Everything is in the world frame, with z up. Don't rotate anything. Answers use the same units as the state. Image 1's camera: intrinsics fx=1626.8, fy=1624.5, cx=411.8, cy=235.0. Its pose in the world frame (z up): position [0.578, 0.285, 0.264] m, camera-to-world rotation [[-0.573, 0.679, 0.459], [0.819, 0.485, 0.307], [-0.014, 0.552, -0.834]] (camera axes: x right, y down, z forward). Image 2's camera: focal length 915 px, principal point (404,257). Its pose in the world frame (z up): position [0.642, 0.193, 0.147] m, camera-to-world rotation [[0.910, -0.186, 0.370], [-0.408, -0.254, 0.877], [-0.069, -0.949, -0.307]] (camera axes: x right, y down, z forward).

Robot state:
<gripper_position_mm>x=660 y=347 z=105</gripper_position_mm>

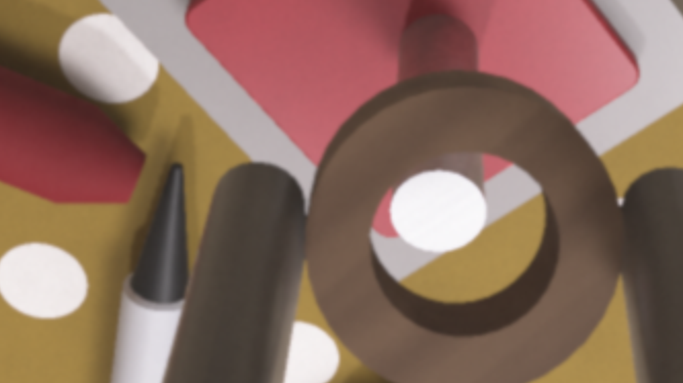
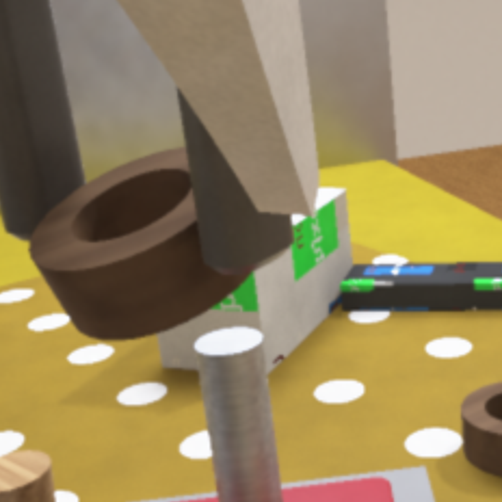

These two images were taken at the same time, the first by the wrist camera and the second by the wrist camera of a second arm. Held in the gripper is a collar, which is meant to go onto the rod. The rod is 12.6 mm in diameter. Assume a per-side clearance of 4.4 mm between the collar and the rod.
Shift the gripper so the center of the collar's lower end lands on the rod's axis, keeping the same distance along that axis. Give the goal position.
x=669 y=351 z=105
